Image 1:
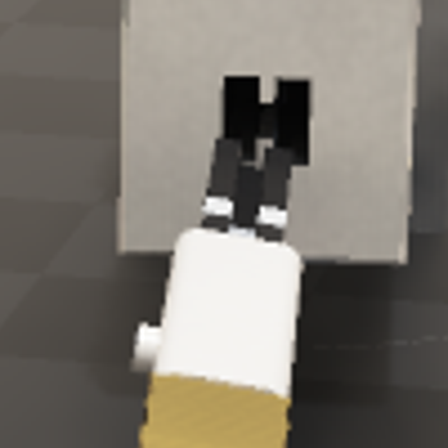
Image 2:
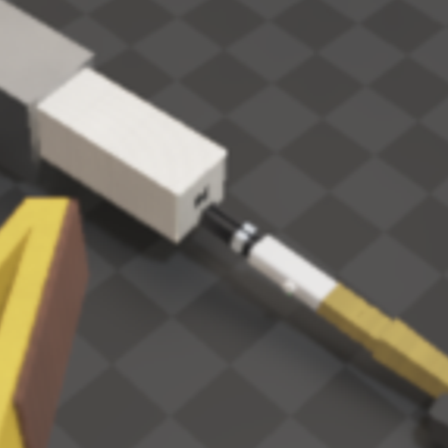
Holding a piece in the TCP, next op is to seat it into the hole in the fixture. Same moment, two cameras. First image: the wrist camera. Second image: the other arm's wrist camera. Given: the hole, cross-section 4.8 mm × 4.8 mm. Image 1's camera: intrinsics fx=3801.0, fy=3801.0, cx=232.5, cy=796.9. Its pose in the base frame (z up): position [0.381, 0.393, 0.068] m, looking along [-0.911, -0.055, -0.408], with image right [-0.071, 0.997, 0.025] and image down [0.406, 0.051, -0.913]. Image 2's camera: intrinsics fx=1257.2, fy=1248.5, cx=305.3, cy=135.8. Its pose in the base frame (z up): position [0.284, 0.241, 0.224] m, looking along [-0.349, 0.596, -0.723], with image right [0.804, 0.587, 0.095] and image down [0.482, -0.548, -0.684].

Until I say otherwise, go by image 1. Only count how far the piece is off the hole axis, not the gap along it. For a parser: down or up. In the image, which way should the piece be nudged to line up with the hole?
up
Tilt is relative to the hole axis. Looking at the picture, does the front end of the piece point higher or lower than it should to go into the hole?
higher
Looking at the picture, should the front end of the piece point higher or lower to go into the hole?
lower
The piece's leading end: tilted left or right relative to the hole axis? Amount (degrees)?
0°
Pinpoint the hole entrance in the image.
(266, 120)
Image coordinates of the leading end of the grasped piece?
(248, 176)
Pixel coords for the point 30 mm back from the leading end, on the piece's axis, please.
(217, 400)
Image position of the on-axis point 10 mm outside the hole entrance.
(257, 167)
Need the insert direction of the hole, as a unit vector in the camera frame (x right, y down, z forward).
[0.06, -0.41, 0.91]
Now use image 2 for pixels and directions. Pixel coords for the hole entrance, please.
(201, 197)
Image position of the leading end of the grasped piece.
(204, 211)
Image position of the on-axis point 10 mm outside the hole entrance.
(238, 220)
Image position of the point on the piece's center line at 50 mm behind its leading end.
(394, 344)
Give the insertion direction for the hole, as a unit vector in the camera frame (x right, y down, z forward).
[-0.81, -0.47, 0.34]
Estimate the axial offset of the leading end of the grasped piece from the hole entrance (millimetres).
1 mm
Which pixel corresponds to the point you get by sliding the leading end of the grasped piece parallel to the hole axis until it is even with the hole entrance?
(199, 207)
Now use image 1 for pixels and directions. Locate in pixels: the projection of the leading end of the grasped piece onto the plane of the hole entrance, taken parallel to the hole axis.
(249, 169)
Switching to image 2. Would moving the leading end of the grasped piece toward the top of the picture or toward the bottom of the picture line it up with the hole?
up
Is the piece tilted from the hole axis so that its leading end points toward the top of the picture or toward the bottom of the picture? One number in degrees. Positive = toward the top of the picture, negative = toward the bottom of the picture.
3
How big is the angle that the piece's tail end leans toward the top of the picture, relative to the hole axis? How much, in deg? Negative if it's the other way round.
-3
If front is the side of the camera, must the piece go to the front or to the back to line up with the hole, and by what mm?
To the front, 2 mm.
